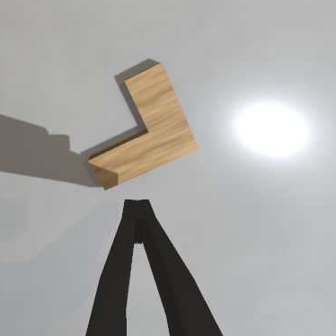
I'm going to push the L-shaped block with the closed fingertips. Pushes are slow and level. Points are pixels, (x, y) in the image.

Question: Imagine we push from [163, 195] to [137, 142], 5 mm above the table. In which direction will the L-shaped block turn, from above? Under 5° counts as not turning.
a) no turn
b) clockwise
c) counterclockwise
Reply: b
